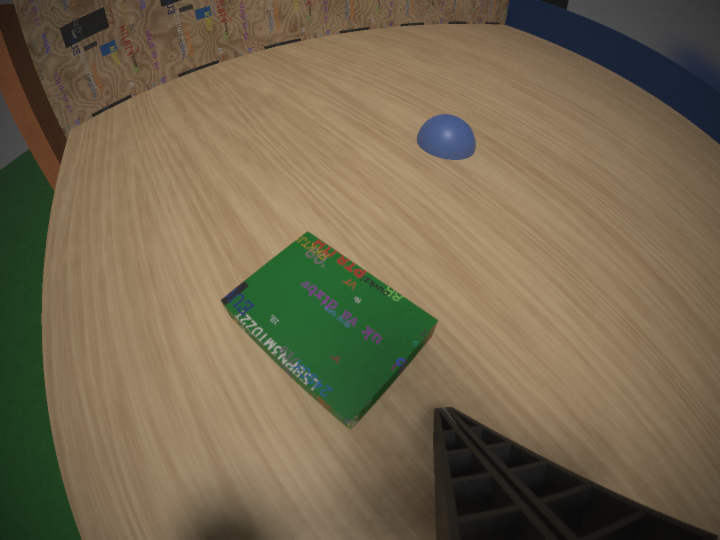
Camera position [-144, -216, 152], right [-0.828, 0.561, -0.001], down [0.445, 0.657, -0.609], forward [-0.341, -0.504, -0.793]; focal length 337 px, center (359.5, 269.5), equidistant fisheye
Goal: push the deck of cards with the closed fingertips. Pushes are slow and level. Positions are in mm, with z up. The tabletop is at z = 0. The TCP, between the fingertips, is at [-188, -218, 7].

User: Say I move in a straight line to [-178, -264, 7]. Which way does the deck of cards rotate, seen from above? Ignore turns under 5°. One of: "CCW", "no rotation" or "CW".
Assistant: no rotation
